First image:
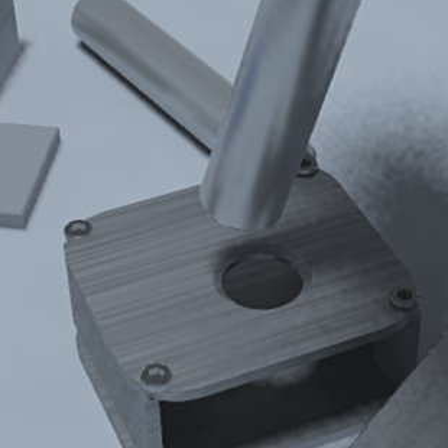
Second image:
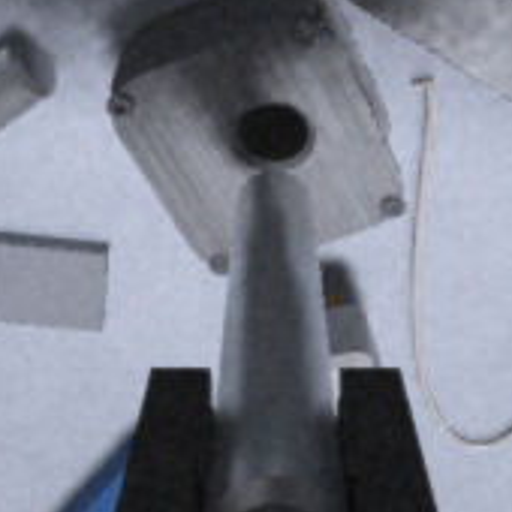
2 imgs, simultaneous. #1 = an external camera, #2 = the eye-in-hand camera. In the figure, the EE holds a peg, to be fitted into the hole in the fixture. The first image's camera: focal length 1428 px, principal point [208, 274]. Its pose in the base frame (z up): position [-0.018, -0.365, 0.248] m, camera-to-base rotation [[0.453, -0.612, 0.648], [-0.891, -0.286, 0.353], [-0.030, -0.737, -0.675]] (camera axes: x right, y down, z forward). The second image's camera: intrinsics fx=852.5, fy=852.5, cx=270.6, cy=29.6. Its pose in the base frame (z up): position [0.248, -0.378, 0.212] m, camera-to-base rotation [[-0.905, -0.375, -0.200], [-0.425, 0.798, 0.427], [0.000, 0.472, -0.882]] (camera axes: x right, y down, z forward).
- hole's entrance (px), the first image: [262, 276]
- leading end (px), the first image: [238, 208]
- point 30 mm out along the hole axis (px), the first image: [261, 170]
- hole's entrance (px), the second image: [272, 137]
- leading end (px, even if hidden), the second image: [273, 203]
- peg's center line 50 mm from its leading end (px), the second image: [274, 317]
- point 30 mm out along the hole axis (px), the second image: [273, 214]
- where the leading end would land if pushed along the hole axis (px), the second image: [273, 153]
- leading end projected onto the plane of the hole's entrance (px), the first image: [239, 276]

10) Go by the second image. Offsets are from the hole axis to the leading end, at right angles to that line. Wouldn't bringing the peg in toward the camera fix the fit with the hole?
Yes

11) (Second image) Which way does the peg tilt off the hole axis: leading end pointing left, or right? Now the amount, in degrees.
0°

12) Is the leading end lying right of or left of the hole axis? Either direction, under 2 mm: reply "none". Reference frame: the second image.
none

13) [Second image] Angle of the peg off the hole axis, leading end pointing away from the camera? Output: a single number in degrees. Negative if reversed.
16

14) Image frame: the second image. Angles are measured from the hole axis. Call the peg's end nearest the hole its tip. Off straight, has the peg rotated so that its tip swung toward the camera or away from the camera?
Away from the camera
